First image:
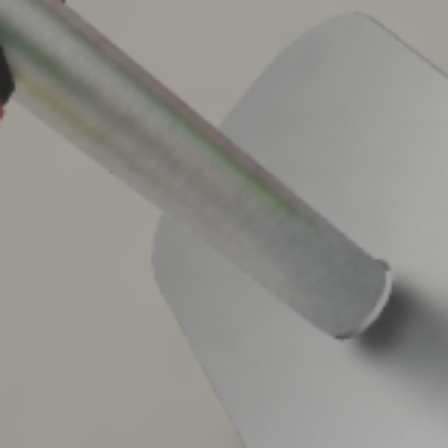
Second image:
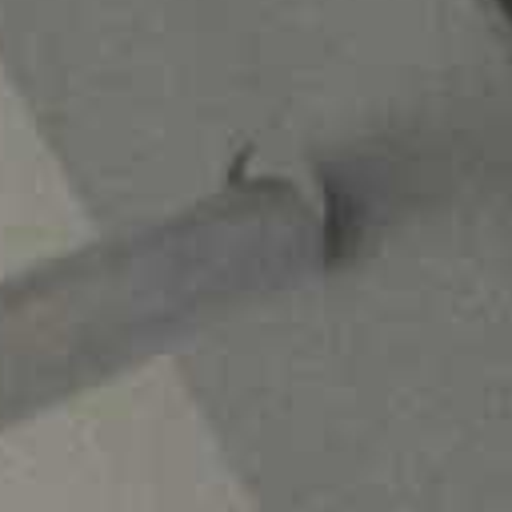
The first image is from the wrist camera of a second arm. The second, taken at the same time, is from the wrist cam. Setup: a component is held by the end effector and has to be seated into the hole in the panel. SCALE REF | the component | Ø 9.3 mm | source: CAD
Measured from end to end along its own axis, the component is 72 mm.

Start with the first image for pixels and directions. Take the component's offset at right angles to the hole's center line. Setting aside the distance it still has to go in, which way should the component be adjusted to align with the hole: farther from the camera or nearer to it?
Farther
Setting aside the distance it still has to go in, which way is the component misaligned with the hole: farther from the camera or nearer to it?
Nearer
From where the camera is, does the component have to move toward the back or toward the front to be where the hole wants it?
back
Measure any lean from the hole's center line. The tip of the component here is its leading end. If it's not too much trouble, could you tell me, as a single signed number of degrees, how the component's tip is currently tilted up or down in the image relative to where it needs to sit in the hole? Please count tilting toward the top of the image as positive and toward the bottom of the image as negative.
-4°
